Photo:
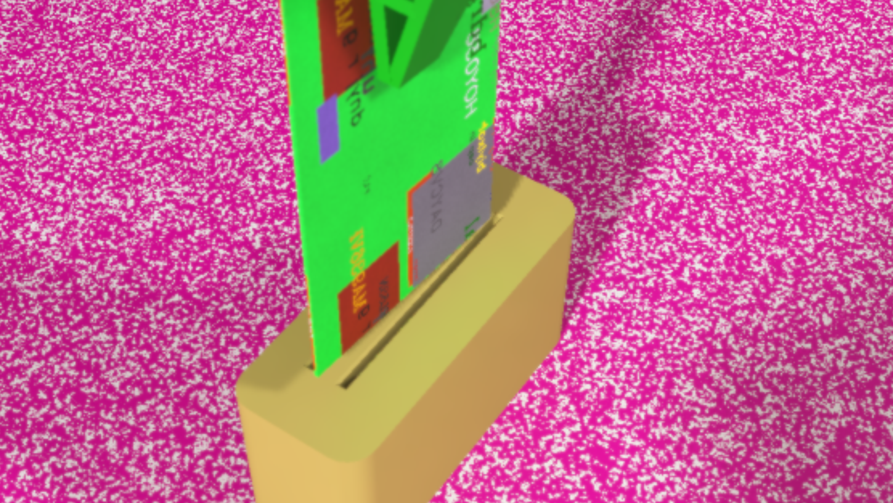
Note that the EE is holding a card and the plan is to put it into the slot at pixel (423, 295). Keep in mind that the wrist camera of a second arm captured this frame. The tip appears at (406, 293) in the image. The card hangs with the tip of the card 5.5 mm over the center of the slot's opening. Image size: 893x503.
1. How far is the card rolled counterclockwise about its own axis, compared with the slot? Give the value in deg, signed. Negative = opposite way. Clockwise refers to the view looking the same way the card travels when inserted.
-3
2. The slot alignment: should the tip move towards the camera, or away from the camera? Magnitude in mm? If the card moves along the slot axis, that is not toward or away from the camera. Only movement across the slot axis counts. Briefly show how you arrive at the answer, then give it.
Tip at (406, 293), slot at (423, 295)
Gap along the axis ≈ 5.5 mm
Pushed straight in, it lands at (407, 311)
Its miss has a component of 15.7 px towards the camera
Scale that way ≈ 3.81 px/mm
Offset = 15.7 / 3.81 = 4.1 mm
Final answer: 4.1 mm away
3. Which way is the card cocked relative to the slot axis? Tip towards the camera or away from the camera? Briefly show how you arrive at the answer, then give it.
Tip at (406, 293)
50 mm back along its center line: (403, 92)
If it were straight, that would be at (403, 100)
The difference has a component of 8.1 px away from the camera
At about 3.97 px/mm, that's 8.1 / 3.97 = 2.0 mm
Its back end leans asin(2.0 / 50) = 2° that way, so its tip points towards the camera
Final answer: Towards
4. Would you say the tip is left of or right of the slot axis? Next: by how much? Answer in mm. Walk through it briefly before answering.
Tip at (406, 293), slot at (423, 295)
Gap along the axis ≈ 5.5 mm
Pushed straight in, it lands at (407, 311)
Its miss has a component of 16.9 px left
Scale that way ≈ 4.98 px/mm
Offset = 16.9 / 4.98 = 3.4 mm
Final answer: 3.4 mm left
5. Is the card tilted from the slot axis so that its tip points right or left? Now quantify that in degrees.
0°
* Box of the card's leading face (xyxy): [319, 220, 486, 373]
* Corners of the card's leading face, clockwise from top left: (319, 371), (482, 220), (486, 222), (323, 373)
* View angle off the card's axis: 43°
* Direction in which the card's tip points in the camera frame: [0.01, 0.66, 0.75]
